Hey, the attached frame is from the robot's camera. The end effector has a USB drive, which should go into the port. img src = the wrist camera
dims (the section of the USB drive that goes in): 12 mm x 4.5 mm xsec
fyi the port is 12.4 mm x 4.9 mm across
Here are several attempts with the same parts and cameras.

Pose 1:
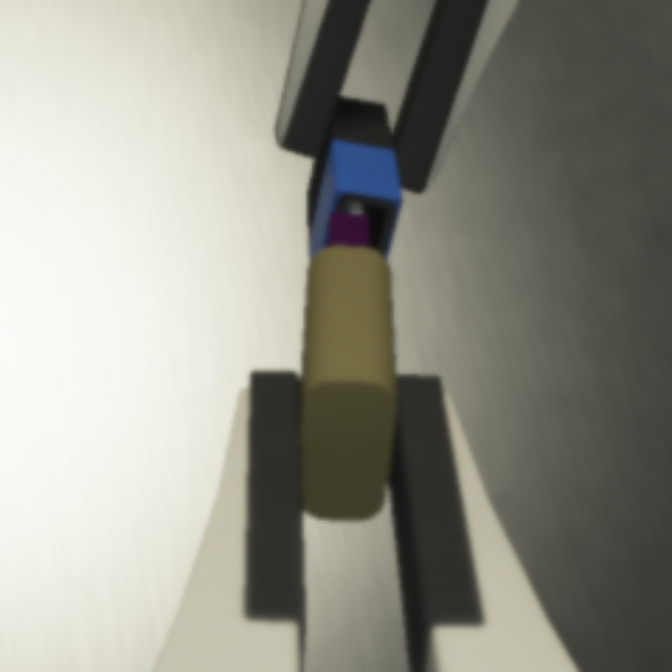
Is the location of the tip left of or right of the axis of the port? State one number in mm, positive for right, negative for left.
-1
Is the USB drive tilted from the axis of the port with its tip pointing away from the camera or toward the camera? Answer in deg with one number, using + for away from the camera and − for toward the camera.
-2.4
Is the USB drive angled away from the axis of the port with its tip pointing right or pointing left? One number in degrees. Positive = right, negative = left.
2.7
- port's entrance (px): (355, 251)
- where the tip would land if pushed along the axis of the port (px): (344, 247)

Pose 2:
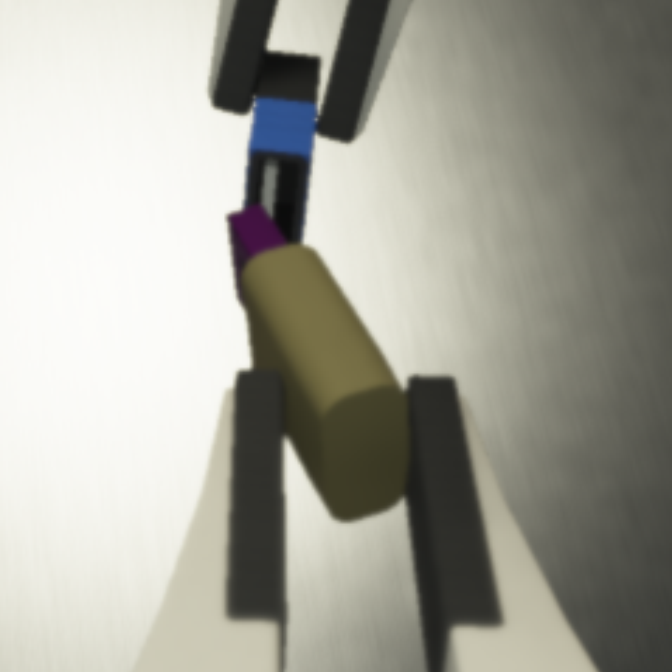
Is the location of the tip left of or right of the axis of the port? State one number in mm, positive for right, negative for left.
-2
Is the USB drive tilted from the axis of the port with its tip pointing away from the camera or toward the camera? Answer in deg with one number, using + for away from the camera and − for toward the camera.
-0.9
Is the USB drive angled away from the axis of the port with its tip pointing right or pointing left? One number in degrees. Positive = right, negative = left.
-23.0
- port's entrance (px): (274, 206)
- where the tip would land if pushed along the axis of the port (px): (256, 197)

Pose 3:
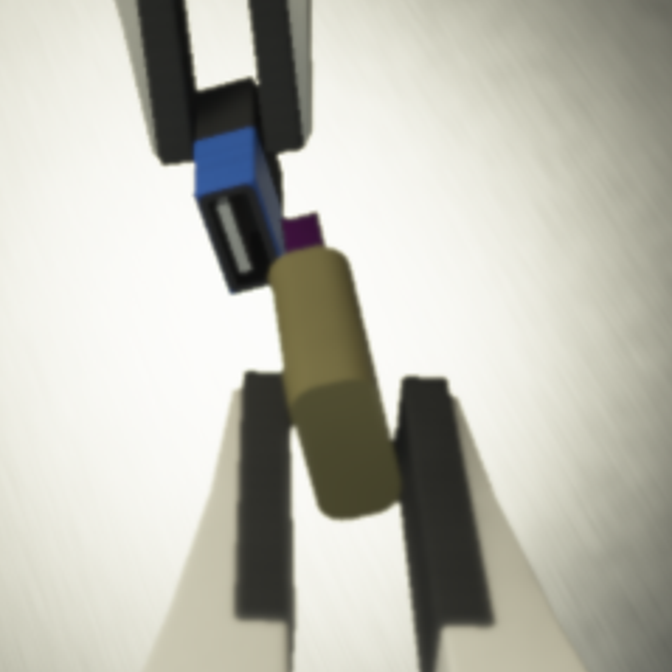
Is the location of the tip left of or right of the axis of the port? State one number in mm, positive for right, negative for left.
8
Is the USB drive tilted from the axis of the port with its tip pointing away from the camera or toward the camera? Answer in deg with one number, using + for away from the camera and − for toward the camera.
0.9
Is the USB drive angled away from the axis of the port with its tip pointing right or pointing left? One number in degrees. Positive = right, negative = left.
-3.4
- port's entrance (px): (241, 240)
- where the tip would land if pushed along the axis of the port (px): (307, 221)

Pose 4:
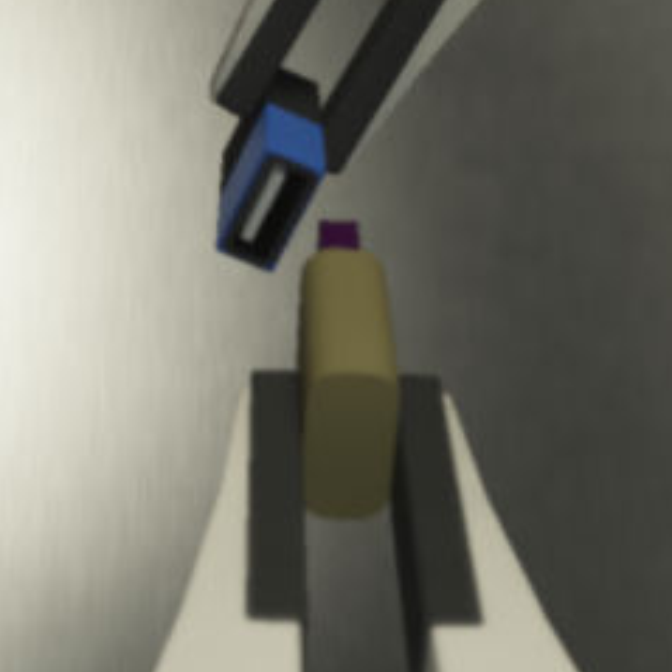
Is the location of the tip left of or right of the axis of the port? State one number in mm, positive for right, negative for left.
7
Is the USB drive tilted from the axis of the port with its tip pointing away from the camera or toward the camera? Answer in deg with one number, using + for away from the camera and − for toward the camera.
0.0
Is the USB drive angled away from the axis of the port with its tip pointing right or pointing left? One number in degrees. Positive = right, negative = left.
0.0
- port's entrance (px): (269, 212)
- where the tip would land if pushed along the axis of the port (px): (331, 227)

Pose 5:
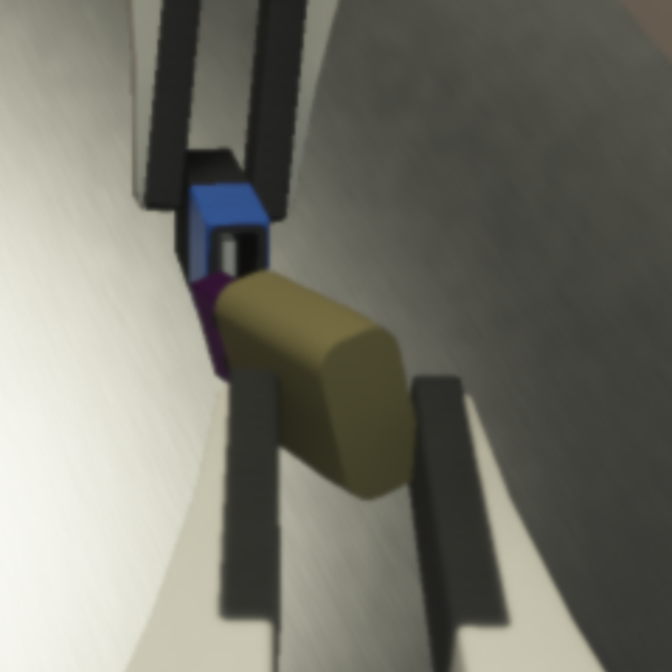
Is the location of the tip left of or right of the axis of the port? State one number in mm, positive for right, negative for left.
-4
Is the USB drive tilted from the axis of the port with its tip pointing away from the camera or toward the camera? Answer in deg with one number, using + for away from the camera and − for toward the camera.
2.9
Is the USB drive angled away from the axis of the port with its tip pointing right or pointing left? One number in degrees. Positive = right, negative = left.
-17.2
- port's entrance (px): (237, 280)
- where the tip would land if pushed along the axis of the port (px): (207, 294)

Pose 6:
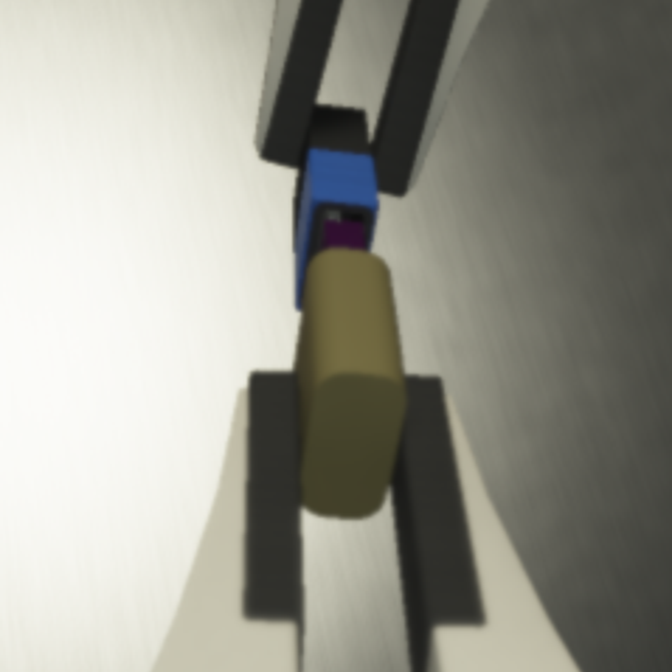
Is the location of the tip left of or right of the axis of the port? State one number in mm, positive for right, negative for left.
0
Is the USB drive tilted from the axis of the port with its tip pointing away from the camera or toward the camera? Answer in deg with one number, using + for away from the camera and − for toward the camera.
-0.1
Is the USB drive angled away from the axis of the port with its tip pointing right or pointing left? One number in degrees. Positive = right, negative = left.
0.0
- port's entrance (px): (336, 259)
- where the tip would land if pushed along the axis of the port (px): (335, 259)

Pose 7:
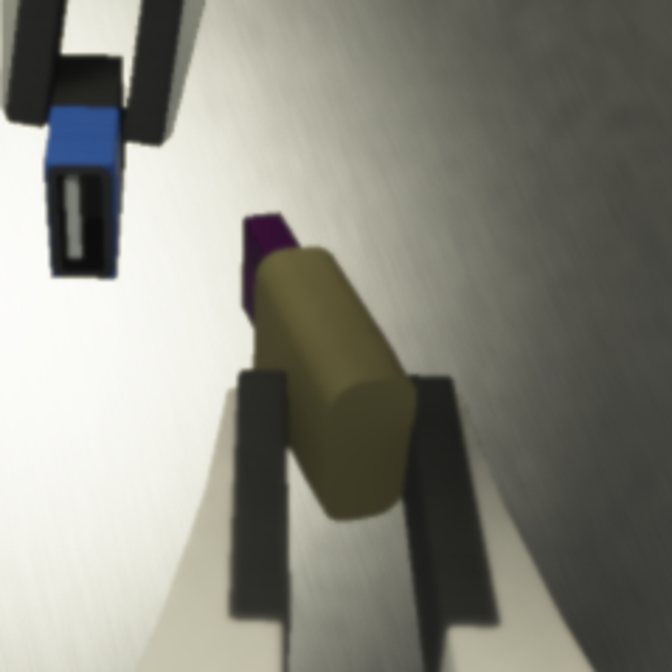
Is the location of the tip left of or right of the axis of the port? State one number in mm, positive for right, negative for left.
20
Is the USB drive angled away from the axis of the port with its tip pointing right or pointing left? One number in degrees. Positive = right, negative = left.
-14.1
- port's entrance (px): (81, 223)
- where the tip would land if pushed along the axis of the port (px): (259, 255)
